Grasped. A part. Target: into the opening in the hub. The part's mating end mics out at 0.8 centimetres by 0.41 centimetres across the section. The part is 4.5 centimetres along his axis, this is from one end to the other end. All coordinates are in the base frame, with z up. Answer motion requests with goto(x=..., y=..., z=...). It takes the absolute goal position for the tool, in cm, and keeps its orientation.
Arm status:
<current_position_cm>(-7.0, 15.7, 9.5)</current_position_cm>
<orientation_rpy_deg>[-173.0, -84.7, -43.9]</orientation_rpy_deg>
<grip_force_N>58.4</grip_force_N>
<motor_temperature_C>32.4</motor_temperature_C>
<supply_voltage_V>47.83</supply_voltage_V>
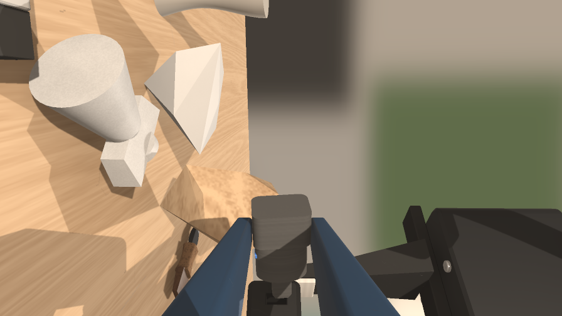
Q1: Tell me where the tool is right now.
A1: (-7.0, 15.7, 9.5)
